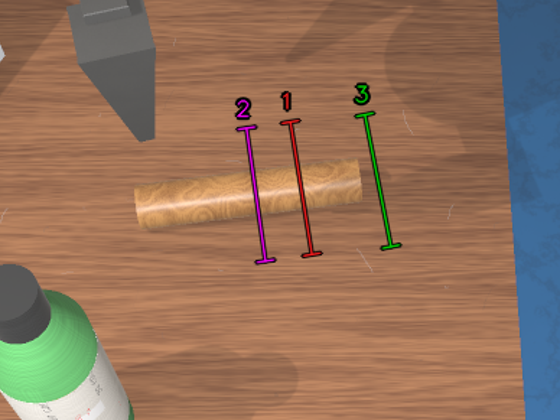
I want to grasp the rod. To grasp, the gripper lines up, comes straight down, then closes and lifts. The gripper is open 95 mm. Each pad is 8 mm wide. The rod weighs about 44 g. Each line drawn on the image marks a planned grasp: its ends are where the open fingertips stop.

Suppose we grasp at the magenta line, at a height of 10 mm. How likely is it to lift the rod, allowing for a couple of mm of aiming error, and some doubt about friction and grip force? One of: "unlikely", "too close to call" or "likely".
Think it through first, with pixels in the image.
Open fingertips: (246, 128) and (265, 261)
Way in: clear.
The fingers overlap it by 17 mm from their tips.
Width at the pads: 26 mm
Once gripped, the pads press on it head-on.
Weight: about 44 g
Center of mass: (249, 193), 4 mm horizontally from the middle of where it's gripped
The pads can hold that.
Answer: likely
